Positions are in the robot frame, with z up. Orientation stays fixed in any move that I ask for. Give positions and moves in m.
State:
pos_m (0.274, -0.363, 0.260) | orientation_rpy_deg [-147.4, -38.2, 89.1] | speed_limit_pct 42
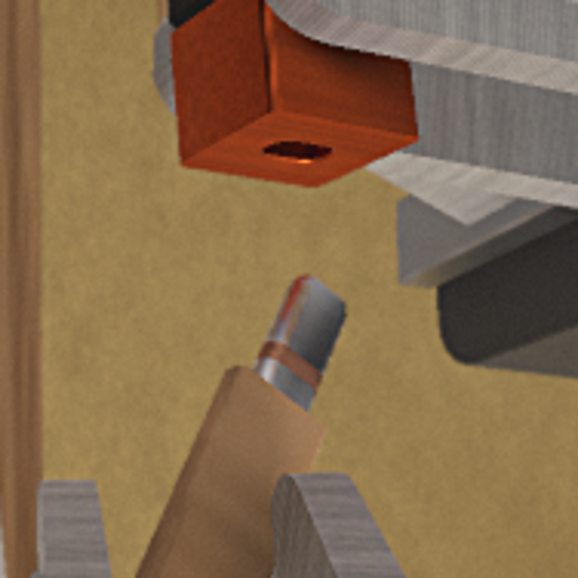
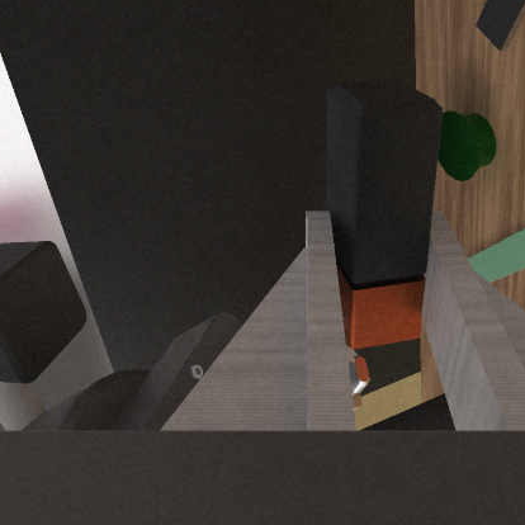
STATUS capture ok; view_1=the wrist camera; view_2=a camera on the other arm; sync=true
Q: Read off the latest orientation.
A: [-147.4, -38.2, 89.1]
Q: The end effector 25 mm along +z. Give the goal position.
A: (0.274, -0.363, 0.285)
